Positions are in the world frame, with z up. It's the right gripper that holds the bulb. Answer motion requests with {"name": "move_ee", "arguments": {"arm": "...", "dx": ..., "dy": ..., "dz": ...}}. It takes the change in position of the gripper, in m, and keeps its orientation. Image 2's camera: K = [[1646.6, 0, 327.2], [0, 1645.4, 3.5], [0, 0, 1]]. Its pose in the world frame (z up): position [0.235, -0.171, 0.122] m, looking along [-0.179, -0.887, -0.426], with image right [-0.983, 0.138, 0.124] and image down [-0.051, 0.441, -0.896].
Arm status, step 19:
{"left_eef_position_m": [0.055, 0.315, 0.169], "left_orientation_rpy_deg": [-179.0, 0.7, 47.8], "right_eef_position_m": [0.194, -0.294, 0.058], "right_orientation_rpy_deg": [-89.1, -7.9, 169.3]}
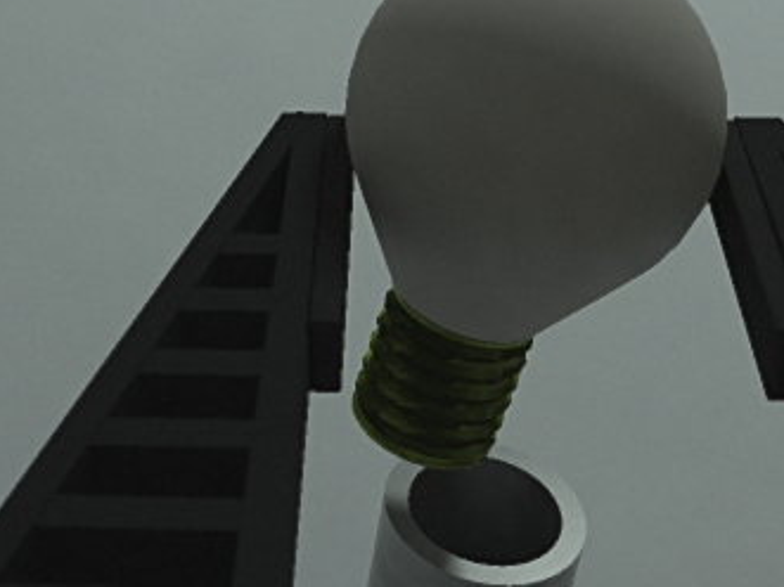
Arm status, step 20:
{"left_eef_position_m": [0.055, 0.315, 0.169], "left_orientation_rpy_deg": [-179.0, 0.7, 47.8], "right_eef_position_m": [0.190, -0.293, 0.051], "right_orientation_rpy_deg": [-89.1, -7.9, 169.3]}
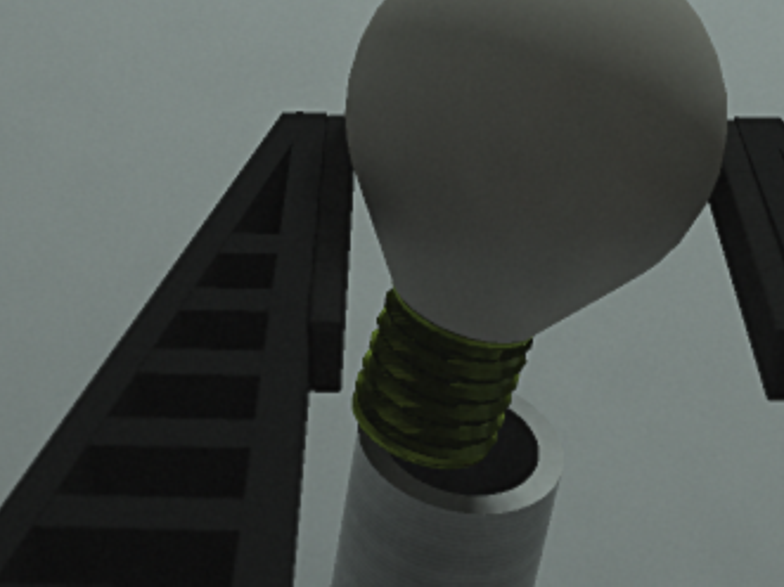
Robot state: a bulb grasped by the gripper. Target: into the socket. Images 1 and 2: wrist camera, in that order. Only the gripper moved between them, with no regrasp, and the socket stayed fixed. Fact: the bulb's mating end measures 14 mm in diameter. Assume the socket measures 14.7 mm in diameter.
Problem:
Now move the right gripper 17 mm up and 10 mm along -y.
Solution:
{"name": "move_ee", "arguments": {"arm": "right", "dx": 0.000, "dy": -0.010, "dz": 0.017}}
